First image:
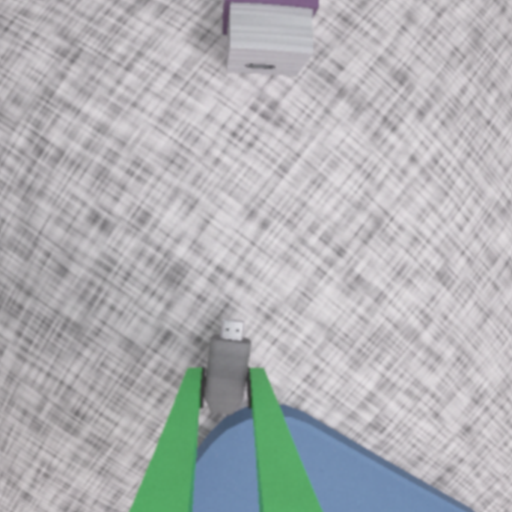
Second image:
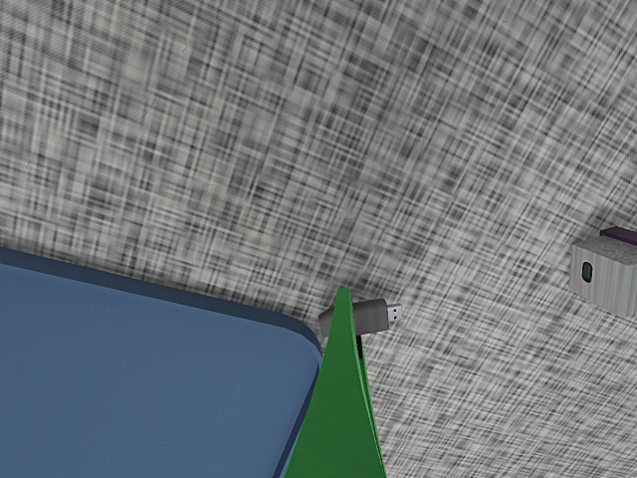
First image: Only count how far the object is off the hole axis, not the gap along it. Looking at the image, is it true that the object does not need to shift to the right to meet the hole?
No
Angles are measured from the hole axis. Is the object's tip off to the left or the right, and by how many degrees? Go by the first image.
The right, 6°
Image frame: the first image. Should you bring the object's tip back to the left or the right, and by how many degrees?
The left, 6°
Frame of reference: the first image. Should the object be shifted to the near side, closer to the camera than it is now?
No
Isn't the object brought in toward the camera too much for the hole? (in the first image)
Yes
